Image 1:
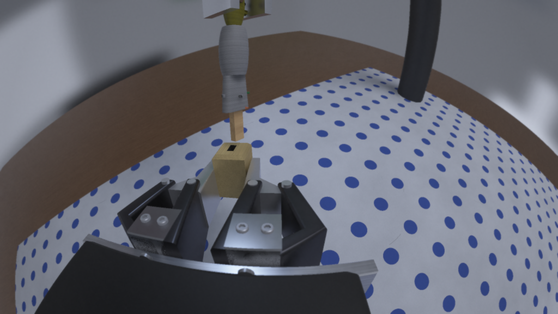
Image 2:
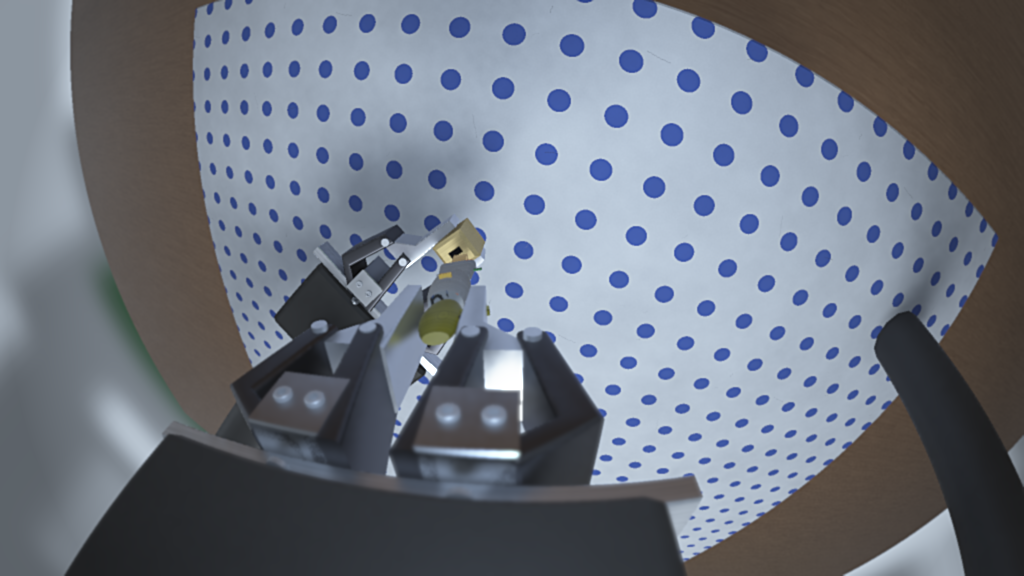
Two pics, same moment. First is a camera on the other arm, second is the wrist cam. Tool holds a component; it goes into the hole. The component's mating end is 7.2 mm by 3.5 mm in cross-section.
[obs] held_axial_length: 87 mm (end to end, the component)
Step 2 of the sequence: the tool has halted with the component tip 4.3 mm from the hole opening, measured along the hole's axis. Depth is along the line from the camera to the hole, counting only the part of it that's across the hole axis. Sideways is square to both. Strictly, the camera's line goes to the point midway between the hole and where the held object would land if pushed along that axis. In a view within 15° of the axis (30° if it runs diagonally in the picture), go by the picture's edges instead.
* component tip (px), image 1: [237, 139]
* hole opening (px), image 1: [231, 148]
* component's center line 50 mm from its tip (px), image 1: [233, 48]
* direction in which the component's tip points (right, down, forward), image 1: [0.00, 0.92, 0.40]
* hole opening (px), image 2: [455, 252]
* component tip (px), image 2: [461, 257]
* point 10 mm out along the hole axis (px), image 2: [452, 258]
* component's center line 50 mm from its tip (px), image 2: [449, 293]
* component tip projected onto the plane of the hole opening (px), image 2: [462, 254]
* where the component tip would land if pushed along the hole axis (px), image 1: [238, 146]

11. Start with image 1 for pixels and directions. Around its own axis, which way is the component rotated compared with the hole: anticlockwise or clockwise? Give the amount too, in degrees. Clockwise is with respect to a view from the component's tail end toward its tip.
clockwise, 26 degrees

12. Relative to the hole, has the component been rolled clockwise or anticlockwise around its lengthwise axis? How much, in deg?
clockwise, 26 degrees

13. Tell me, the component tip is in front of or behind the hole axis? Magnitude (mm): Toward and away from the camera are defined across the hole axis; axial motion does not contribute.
behind, 1.2 mm

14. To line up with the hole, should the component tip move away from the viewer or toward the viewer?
toward

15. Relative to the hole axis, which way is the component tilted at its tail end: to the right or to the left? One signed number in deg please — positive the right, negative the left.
2

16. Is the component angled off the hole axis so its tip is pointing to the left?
yes

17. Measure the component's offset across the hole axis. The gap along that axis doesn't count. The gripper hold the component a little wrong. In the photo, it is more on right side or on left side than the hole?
Right side

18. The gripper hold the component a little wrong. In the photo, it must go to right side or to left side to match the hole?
Left side

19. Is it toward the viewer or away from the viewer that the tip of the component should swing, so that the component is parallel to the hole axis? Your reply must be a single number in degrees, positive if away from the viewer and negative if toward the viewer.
5
